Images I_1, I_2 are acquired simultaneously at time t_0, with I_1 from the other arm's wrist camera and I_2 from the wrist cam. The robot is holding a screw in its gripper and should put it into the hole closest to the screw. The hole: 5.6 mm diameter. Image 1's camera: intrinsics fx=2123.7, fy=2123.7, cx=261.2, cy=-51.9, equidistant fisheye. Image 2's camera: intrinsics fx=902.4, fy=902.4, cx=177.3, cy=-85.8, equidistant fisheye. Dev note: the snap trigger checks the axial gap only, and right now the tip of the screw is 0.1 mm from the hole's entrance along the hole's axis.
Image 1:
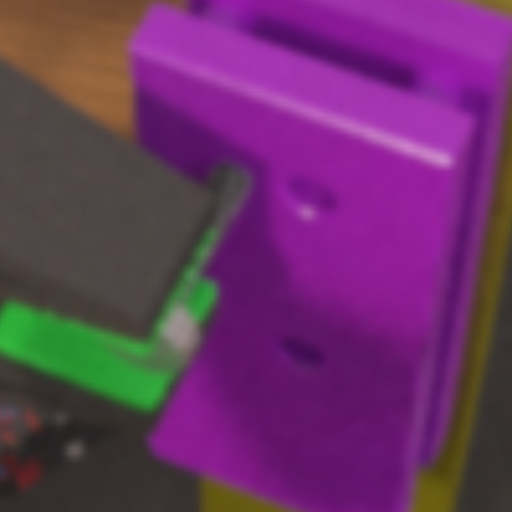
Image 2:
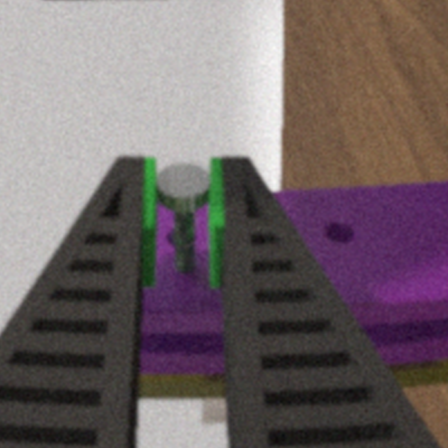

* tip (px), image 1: [233, 174]
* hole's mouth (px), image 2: [182, 237]
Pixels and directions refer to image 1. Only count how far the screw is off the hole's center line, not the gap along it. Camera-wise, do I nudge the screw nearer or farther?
nearer
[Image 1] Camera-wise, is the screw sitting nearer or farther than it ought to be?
farther
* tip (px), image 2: [185, 266]
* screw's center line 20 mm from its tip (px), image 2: [183, 186]
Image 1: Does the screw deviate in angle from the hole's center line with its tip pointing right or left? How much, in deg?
Can't tell exactly from this view: probably between 6.0° left and 27.0° right. A closer look or another angle would help.
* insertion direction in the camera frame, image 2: [0.02, 0.92, 0.40]
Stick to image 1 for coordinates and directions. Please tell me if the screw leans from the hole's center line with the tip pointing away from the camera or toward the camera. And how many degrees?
Hard to tell from this view: somewhere between 14.0° toward and 15.0° away. A closer look or another angle would help.
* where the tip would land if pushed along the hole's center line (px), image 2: [185, 267]
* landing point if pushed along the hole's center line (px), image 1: [234, 173]
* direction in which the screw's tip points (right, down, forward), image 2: [0.02, 0.92, 0.40]
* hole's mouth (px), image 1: [309, 198]
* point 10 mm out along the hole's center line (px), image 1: [268, 276]
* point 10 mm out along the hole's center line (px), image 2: [181, 199]
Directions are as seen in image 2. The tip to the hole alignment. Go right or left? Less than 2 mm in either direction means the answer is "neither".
neither
